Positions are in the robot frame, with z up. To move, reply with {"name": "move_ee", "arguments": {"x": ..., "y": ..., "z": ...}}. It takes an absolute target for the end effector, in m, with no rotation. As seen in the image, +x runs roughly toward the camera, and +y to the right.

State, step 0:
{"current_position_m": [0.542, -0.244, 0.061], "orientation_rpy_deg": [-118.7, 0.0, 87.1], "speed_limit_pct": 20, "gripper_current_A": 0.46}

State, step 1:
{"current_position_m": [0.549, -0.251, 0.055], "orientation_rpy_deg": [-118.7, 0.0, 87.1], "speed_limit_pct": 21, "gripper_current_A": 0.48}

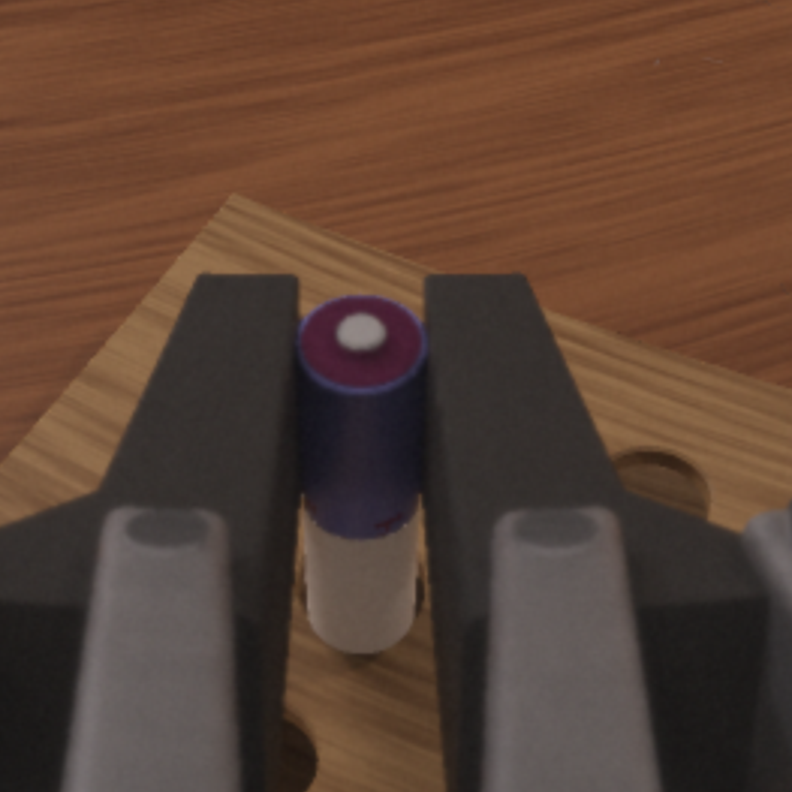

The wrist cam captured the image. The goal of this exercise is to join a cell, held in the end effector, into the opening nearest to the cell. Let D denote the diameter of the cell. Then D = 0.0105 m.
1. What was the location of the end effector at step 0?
[0.542, -0.244, 0.061]
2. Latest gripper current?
0.48 A
